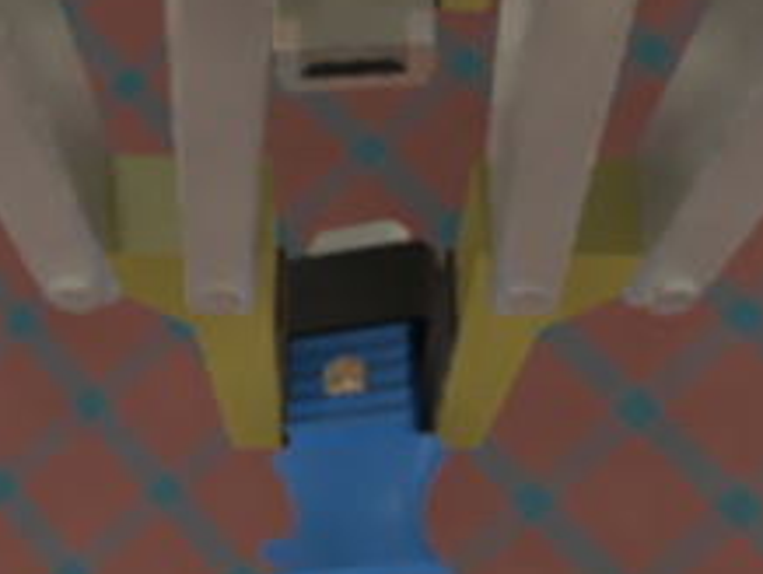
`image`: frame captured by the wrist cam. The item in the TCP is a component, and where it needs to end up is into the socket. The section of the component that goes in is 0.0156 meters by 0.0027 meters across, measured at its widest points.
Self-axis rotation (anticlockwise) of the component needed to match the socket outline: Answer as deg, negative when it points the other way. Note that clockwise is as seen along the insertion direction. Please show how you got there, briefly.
Across its leading end, its midline runs from (311, 240) to (403, 224)
Matched to the socket, that would run from (310, 234) to (404, 229)
So it's rolled about 9° anticlockwise
So: -9
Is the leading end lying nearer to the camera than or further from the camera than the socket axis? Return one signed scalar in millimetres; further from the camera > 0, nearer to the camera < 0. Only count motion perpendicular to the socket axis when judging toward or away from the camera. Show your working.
Leading end at (356, 232), socket at (353, 68)
Gap along the axis ≈ 24.5 mm
Pushed straight in, it lands at (356, 82)
Its miss has a component of 13.9 px further from the camera
Scale that way ≈ 4.08 px/mm
Offset = 13.9 / 4.08 = 3.4 mm
So: 3.4
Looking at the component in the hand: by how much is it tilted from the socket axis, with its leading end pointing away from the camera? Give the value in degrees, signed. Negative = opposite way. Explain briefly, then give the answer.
If it were straight, the component would be seen about 63° from end-on
It's seen about 47° from end-on
Its rear end leans 63 - 47 = 16° nearer to the camera, so its leading end points further from the camera
So: 16
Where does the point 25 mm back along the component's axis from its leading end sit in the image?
(357, 367)
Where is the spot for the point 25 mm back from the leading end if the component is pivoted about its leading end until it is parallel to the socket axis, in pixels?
(357, 390)
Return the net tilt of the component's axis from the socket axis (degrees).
17
